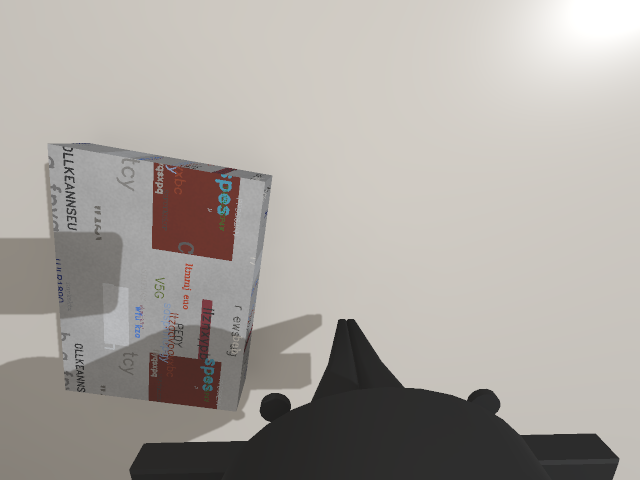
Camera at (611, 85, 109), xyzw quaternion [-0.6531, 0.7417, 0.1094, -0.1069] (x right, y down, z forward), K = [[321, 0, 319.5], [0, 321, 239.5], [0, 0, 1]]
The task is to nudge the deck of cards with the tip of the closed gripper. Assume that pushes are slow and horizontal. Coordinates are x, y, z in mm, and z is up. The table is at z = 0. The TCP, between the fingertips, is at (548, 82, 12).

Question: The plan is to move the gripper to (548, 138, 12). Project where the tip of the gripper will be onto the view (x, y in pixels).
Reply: (187, 343)

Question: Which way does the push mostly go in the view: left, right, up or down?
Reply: left

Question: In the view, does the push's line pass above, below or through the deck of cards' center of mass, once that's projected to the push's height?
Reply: Below it

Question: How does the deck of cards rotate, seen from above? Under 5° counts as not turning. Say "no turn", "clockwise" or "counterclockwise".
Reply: clockwise
